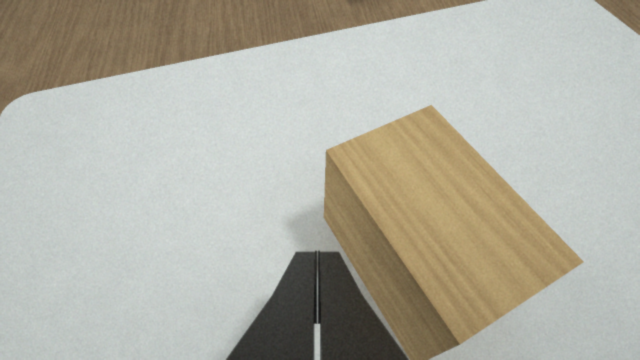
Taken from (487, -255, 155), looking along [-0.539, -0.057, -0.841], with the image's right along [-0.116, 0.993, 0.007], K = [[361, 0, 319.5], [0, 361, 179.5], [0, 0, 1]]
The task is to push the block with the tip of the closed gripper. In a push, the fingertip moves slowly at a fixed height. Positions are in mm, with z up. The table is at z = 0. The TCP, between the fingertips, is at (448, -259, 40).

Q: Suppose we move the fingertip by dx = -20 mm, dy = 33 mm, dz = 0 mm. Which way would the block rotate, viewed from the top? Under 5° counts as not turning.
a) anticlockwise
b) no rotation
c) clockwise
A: b

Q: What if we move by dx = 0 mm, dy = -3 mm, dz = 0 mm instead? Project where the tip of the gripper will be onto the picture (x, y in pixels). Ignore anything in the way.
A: (306, 267)

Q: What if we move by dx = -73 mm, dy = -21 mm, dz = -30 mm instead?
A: (293, 144)

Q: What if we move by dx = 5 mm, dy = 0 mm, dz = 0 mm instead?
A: (314, 284)

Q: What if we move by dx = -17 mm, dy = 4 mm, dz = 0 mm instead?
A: (335, 223)
